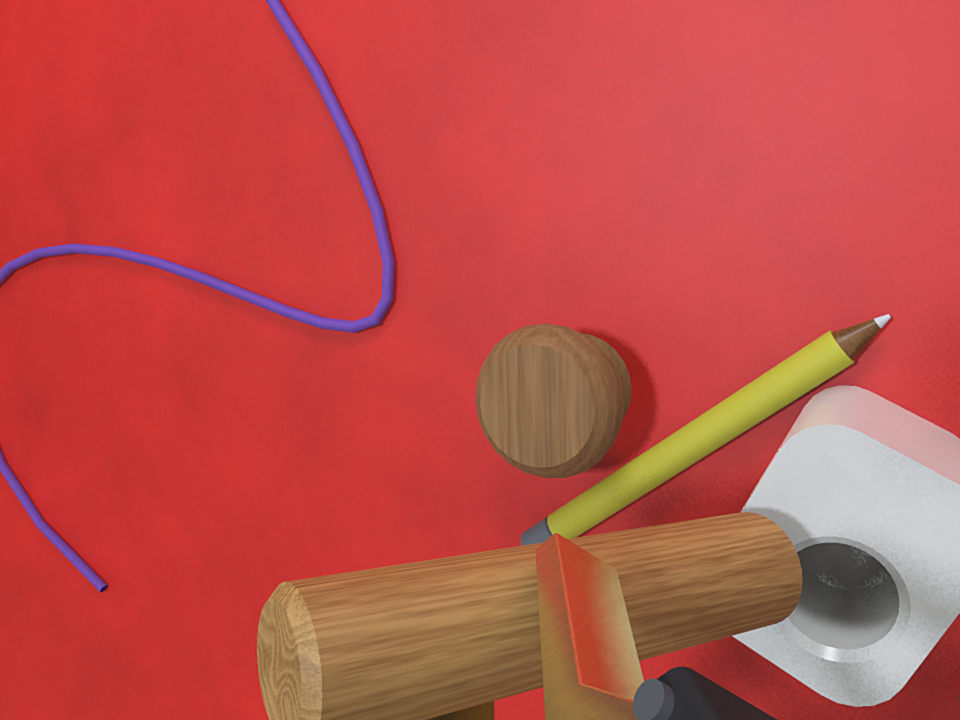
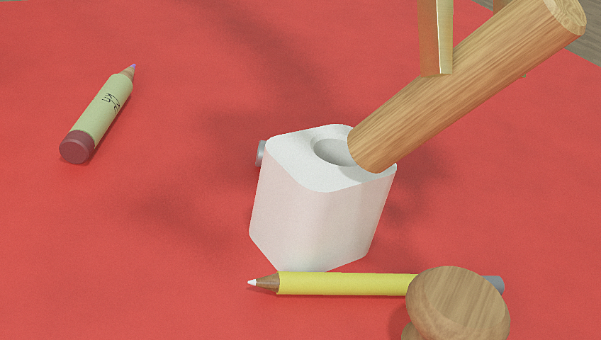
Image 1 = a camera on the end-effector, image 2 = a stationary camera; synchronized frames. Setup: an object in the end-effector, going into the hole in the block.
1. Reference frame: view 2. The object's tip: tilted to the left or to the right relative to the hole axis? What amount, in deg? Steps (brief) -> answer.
Tip at [365, 152]
50 mm back along its center line: [448, 89]
If it were straight, that would be at [397, 46]
The difference has a component of 60.6 px to the right
At about 2.64 px/mm, that's 60.6 / 2.64 = 23.0 mm
Its rear end leans asin(23.0 / 50) = 27° that way, so its tip points to the left
So: left, 27 deg

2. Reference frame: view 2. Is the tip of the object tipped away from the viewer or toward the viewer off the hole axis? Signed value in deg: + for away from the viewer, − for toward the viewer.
+14

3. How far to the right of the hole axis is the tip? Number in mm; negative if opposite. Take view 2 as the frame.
+11.4

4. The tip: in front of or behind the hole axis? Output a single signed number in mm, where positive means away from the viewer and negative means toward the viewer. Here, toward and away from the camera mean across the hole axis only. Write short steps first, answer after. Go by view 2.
View 2: tip at [365, 152], hole at [339, 149]
View 1: tip at [760, 566], hole at [836, 599]
Let g be the gap along the axis, d the offset away from view 2's camera, and s the offset to the right in view 2
s ≈ 11.4 mm
In view 2 it looks 1.6 mm out along the axis: 0.85 g + 0.52 d - 0.01 s = 1.6
In view 1 it looks -2.6 mm out along the axis: 0.39 g + 0.85 d + 0.34 s = -2.6
Solving: g = 9.3 mm, d = -11.9 mm
So: -11.9
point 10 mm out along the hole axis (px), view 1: [832, 619]
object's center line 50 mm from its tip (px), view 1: [570, 606]
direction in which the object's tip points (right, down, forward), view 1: [0.84, 0.00, 0.54]
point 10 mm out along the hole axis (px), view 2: [344, 130]
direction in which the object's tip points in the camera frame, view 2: [-0.56, 0.45, 0.70]
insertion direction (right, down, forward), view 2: [-0.19, 0.80, 0.56]
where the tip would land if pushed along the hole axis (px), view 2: [359, 169]
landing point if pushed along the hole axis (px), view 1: [766, 551]
